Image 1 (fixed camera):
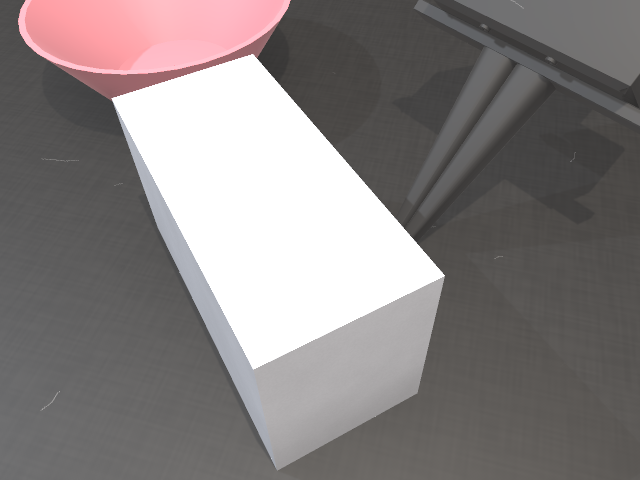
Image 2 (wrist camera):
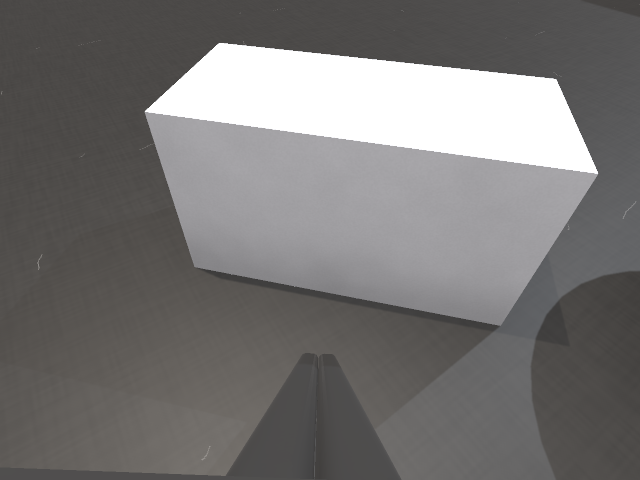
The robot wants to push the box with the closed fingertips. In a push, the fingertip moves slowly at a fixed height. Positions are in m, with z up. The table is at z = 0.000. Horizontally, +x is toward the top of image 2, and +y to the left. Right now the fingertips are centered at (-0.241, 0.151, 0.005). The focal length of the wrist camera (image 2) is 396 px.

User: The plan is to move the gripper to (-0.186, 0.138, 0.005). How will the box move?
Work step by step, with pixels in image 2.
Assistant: The push goes from (318, 365) to (345, 256).
In image 2, it goes mostly up.
The center of mass is at (357, 182). Projected to the push's height, it's at (351, 237).
The push's line passes through the center of mass.
Pushing up, through the center of mass, slides it with almost no turn.
Answer: It slides along with almost no turn.
